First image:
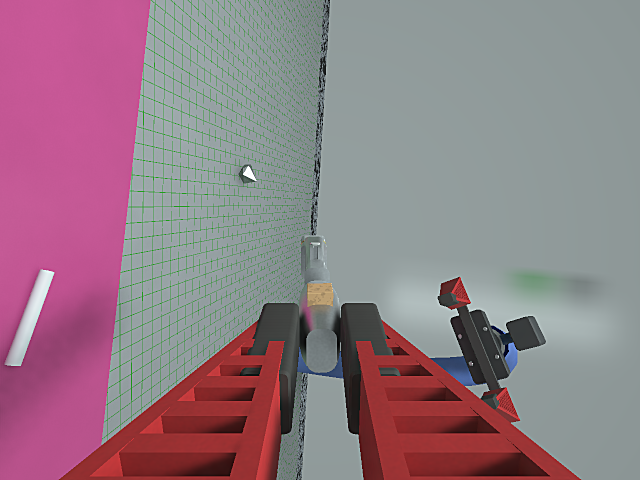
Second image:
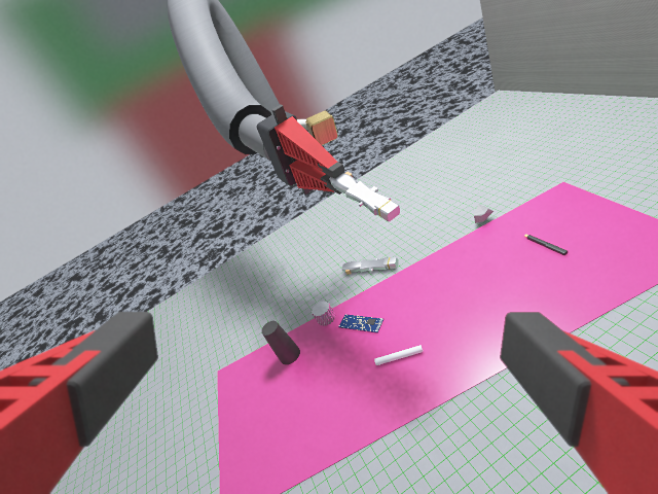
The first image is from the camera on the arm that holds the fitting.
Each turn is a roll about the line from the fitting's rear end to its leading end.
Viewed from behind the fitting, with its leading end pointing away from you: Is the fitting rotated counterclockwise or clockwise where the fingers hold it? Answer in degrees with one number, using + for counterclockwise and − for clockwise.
0

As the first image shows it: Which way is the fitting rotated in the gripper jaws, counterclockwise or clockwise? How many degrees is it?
0 degrees
